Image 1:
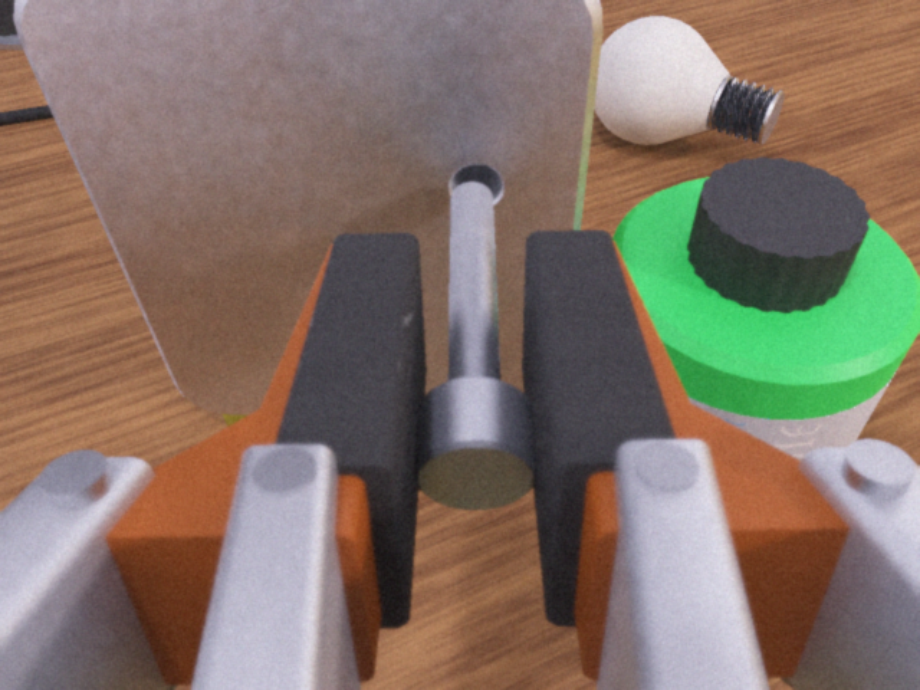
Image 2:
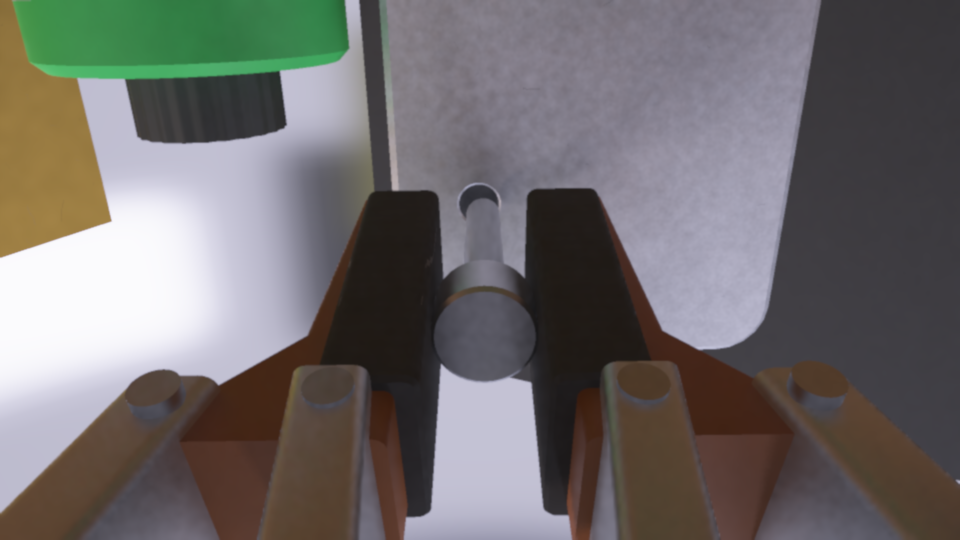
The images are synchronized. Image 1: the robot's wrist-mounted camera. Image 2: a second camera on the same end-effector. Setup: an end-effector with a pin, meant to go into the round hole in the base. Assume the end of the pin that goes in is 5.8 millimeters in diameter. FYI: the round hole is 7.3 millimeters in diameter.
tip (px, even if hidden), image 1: (471, 195)
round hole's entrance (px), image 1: (476, 187)
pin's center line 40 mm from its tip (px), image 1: (475, 428)
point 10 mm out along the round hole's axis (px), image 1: (477, 232)
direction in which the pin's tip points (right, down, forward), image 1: [-0.01, -0.73, 0.69]
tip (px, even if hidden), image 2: (483, 212)
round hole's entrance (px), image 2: (479, 204)
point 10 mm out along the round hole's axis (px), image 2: (478, 221)
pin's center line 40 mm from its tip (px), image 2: (484, 312)
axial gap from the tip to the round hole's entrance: 2.8 mm
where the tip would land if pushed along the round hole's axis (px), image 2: (482, 208)
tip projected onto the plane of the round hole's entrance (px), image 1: (471, 183)
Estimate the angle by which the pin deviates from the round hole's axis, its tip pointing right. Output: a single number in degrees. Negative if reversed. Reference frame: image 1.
0.0
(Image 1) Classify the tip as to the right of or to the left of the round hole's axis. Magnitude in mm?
left, 0.7 mm
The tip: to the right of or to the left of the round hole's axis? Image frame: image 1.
left
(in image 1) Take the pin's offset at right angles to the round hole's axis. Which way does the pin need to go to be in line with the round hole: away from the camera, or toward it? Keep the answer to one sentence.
It needs to go away from the camera.
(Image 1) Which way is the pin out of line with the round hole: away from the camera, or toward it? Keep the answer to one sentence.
It is out of line toward the camera.
